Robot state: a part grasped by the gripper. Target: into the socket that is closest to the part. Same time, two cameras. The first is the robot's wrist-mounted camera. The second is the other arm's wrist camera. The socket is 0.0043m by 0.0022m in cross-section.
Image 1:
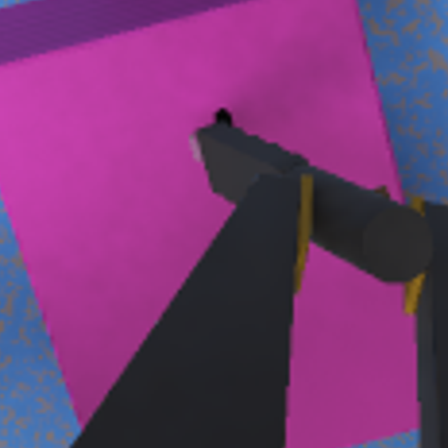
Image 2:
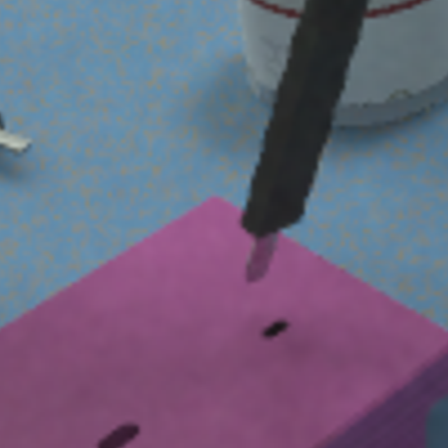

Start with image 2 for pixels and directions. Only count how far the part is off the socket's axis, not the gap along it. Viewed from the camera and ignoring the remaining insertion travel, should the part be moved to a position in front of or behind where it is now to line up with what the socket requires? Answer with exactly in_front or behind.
in_front

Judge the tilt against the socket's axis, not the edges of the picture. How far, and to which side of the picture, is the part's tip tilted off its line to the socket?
19° to the left

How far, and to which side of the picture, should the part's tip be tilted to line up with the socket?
19° to the right

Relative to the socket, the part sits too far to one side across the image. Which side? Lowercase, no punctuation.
left

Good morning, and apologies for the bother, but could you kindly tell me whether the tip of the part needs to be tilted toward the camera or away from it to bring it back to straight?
Toward

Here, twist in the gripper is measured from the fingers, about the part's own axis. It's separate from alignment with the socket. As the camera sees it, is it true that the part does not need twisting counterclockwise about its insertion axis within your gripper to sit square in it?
Yes
